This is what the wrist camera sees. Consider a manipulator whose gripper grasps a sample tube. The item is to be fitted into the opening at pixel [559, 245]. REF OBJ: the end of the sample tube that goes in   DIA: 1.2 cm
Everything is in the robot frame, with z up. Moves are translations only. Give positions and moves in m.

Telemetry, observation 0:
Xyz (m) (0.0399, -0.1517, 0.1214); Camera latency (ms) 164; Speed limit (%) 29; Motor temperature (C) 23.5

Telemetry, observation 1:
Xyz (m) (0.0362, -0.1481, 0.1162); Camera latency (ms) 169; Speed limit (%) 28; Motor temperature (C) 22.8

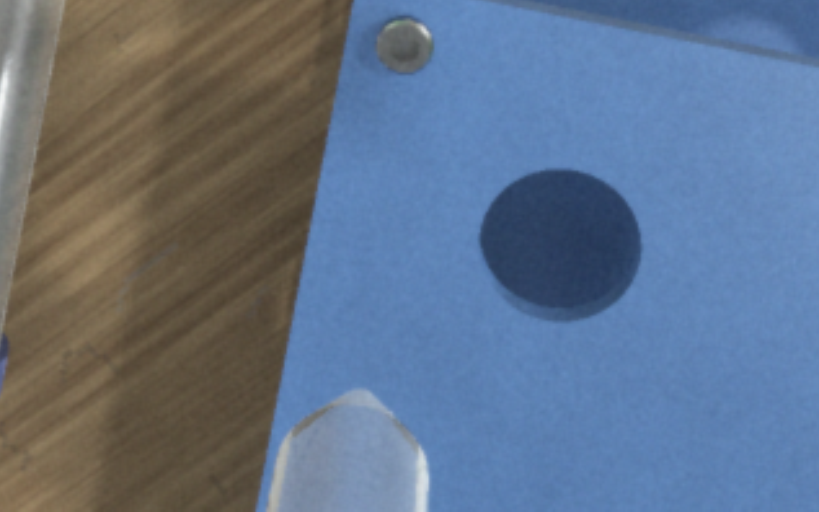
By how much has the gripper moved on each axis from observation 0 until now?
(-0.0037, 0.0036, -0.0052)
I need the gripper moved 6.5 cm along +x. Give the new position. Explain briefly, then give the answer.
Now at (0.0362, -0.1481, 0.1162)
Move by (0.0650, 0.0000, 0.0000)
x: 0.0362 + 0.0650 = 0.1012
y: -0.1481 + 0.0000 = -0.1481
z: 0.1162 + 0.0000 = 0.1162
So: (0.1012, -0.1481, 0.1162)
